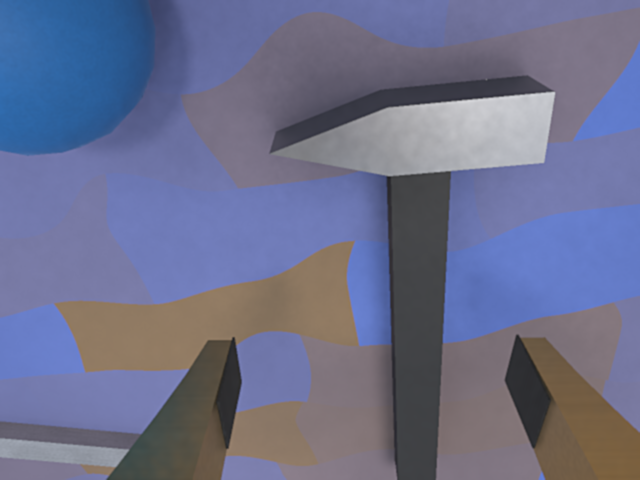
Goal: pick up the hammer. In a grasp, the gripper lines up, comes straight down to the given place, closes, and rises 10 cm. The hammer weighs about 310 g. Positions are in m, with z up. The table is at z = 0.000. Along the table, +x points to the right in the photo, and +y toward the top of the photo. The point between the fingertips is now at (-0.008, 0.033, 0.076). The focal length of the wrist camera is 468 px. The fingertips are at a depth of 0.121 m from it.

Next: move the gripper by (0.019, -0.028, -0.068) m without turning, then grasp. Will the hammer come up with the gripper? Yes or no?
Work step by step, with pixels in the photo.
Open fingertips: (318, 288) and (488, 286)
Their height above the table: 0.009 m
Way in: clear.
The fingers overlap it by 0.008 m from their tips.
Width at the pads: 0.019 m
Once gripped, the pads press on it head-on.
Weight: about 310 g
Center of mass: (425, 165), 0.055 m horizontally from the middle of where it's gripped
The pads can hold that.
Answer: Yes

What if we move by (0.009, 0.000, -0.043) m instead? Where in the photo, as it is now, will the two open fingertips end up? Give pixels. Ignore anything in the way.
(285, 266) and (493, 263)

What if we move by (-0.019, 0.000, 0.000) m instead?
(167, 359) and (436, 357)
